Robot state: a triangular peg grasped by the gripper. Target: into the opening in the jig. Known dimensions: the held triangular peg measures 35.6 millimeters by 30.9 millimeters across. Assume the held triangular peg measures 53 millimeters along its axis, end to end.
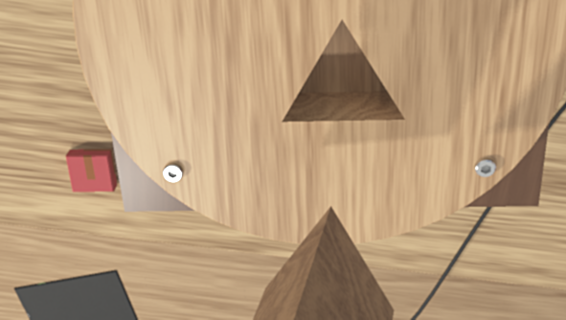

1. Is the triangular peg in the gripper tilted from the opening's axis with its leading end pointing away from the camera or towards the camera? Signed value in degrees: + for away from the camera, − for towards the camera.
-1

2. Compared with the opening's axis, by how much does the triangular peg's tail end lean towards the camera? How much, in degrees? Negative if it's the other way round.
-1

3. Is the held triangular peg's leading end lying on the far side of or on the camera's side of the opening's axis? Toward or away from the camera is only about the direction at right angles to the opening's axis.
Far side

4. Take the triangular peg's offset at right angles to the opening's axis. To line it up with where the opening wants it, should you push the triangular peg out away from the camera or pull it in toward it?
Pull in

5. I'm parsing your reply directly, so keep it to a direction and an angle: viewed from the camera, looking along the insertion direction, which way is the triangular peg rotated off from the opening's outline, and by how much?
clockwise 2°

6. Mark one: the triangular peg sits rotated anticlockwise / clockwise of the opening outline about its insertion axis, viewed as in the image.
clockwise

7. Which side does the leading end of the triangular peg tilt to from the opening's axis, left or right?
Right

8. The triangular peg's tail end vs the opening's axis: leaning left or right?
Left

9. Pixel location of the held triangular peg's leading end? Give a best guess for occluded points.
[330, 266]

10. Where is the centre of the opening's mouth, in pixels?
[342, 88]

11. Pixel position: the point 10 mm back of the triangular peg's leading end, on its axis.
[322, 292]

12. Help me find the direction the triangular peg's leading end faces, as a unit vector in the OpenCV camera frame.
[0.23, -0.43, 0.87]

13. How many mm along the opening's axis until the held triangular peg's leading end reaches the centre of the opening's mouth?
40 mm

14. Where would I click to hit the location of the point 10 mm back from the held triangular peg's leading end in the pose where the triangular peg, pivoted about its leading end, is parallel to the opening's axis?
[330, 292]

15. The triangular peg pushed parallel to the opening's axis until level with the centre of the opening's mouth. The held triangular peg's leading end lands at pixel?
[328, 185]
